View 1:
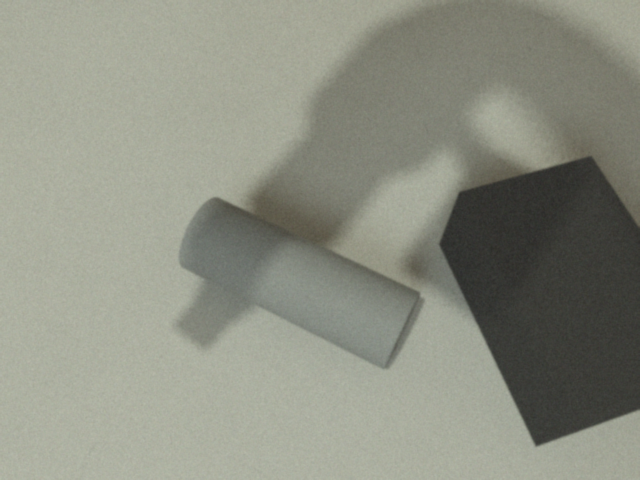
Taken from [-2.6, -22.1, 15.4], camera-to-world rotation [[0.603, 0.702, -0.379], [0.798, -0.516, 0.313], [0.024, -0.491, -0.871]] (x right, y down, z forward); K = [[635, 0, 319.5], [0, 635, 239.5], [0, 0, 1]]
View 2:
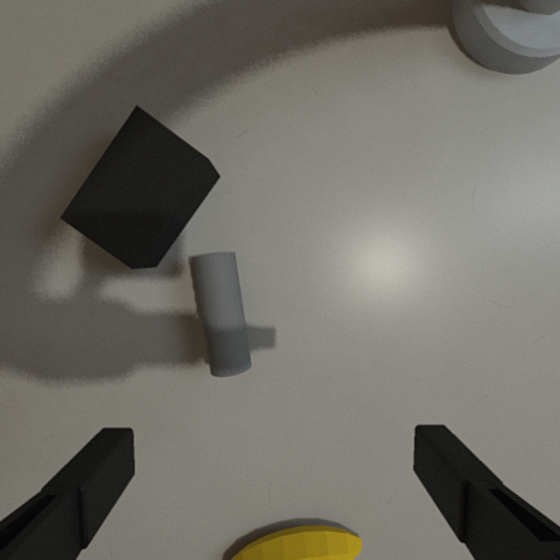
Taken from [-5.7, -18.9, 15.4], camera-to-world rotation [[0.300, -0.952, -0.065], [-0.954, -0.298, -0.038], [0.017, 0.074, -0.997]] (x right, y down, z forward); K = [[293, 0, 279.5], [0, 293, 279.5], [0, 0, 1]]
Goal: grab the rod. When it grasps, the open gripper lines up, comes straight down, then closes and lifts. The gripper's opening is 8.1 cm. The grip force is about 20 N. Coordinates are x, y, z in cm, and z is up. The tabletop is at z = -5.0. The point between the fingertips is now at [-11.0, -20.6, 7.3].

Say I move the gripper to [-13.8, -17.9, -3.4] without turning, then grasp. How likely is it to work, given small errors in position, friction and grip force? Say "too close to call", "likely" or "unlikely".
too close to call

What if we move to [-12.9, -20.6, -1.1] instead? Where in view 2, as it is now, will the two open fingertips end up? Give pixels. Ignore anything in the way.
[195, 386] and [335, 385]

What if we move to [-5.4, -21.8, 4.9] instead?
[240, 274] and [463, 274]

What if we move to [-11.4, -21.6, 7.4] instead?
[160, 478] and [440, 475]

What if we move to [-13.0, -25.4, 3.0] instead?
[273, 459] and [452, 457]
